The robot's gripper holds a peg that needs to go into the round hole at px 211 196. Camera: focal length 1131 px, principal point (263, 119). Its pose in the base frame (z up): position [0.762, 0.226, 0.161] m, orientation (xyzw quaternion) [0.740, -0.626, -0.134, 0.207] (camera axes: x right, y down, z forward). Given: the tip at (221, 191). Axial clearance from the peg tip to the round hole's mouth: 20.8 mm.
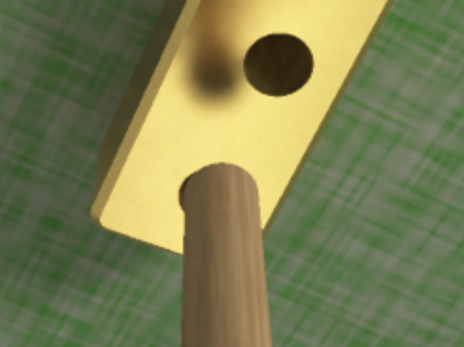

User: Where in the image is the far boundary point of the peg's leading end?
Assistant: (222, 217)
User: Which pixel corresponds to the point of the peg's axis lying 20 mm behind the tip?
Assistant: (223, 260)
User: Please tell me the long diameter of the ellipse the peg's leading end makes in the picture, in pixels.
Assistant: 63
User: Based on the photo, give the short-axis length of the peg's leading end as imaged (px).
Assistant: 53
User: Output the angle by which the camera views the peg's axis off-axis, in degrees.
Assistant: 32
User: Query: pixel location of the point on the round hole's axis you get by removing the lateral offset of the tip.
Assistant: (213, 259)
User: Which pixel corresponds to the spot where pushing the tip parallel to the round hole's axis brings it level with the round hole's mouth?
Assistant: (218, 132)
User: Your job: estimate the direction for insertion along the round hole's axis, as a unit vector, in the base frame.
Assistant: [0.00, 0.00, -1.00]
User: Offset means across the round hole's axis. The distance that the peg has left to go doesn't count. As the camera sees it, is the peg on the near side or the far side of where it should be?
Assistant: the near side
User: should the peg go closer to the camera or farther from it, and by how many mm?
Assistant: farther from the camera, 14.0 mm
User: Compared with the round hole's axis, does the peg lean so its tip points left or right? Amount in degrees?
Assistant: 1 degree right
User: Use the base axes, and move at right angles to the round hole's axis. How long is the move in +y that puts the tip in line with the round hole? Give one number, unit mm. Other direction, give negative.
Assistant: -1.0
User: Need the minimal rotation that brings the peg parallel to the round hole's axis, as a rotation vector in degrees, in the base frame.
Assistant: [1, 0, 0]
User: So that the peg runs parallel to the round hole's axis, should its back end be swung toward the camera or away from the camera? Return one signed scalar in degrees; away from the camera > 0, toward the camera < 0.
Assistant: 0
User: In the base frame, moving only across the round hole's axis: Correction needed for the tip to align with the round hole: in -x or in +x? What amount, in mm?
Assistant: 14.1 mm -x
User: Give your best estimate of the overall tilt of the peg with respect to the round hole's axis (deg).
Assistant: 1
